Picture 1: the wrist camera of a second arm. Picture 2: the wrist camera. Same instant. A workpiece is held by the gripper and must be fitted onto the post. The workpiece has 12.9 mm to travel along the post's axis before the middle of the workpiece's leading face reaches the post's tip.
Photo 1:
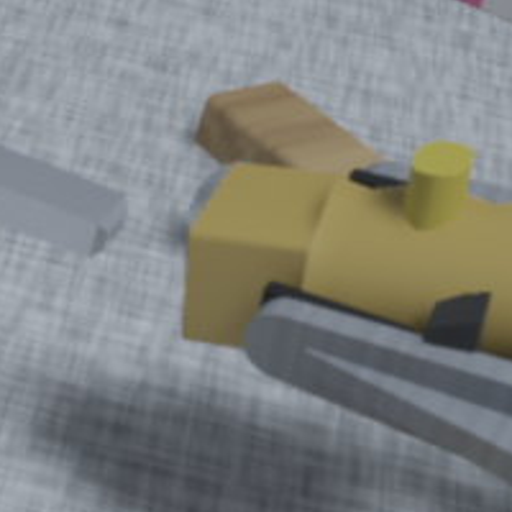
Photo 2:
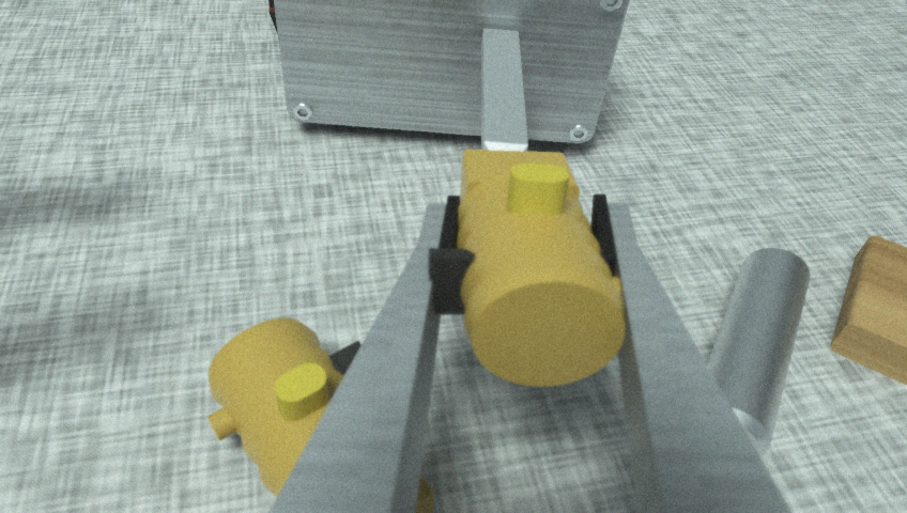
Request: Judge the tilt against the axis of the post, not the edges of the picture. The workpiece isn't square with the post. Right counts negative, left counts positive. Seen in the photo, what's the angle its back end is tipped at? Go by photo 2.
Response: -5°
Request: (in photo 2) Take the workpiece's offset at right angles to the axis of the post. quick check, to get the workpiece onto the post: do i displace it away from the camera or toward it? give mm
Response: away from the camera, 2 mm
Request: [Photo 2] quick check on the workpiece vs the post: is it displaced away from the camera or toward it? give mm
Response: toward the camera, 2 mm
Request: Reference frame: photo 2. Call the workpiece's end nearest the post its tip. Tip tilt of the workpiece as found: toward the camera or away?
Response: As found, the tip is tilted 13° away from the camera.
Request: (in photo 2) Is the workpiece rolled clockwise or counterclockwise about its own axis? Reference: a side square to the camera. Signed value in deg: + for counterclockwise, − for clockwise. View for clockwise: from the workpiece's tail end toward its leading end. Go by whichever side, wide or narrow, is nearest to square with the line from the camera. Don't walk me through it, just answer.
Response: -18
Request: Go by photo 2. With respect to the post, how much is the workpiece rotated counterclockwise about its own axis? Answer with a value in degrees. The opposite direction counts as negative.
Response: 1
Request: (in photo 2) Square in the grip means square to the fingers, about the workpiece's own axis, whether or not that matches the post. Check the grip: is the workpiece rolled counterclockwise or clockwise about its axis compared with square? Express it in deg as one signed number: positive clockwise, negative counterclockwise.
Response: 6
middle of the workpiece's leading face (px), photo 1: (207, 250)
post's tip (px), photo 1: (116, 230)
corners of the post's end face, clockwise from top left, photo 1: (128, 210), (123, 227), (103, 249), (108, 232)
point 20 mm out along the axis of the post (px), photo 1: (250, 283)
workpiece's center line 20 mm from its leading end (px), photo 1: (357, 271)
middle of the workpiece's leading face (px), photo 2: (510, 186)
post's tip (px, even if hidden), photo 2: (504, 156)
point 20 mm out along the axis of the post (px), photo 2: (507, 215)
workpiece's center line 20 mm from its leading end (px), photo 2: (522, 234)
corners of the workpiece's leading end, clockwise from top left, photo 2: (462, 148), (565, 151), (554, 222), (458, 219)
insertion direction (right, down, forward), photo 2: [0.02, -0.71, 0.71]
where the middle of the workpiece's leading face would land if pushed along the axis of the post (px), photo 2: (508, 150)
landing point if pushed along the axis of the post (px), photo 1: (121, 216)
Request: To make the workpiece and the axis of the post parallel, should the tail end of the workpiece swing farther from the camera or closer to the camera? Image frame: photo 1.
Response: farther
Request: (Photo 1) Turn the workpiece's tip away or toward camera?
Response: toward
